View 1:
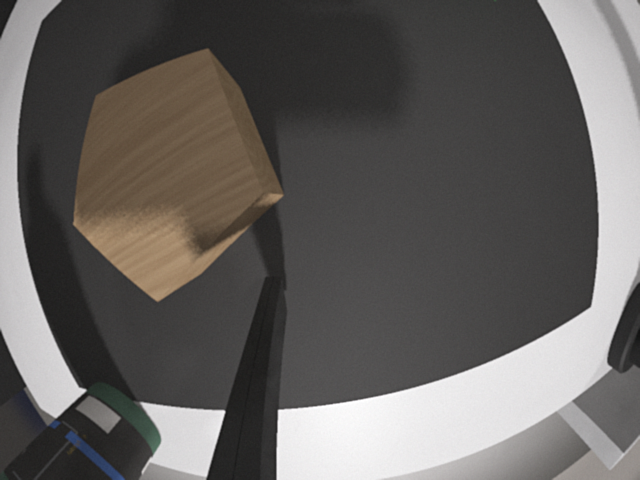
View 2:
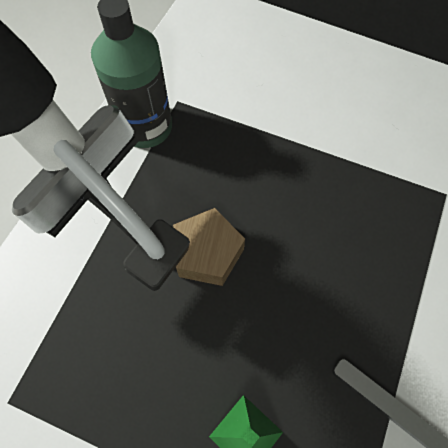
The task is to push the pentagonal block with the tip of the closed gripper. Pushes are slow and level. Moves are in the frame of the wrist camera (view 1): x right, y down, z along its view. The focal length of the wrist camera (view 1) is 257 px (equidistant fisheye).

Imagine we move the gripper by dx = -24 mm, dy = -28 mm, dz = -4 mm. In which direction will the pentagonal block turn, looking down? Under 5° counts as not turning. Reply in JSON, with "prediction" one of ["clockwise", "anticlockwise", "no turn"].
{"prediction": "no turn"}

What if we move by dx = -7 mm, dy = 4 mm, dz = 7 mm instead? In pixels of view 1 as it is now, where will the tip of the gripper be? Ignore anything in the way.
(264, 296)

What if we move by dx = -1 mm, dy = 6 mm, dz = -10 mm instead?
(271, 313)

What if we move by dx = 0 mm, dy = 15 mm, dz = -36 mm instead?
(256, 379)

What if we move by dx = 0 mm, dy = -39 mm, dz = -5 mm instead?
(275, 179)
